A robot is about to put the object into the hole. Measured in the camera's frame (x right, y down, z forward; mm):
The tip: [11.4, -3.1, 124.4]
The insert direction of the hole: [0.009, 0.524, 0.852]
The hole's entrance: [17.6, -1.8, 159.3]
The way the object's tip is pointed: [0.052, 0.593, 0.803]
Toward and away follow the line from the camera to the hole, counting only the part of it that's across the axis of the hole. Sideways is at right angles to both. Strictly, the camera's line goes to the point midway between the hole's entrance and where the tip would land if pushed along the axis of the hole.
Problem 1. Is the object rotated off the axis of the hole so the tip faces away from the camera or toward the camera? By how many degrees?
4 deg toward
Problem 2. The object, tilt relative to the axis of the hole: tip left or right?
right
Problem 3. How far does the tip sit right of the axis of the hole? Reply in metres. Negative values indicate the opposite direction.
-0.0029
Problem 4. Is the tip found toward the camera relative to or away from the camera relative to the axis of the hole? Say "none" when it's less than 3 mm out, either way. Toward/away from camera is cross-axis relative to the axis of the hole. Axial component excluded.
toward
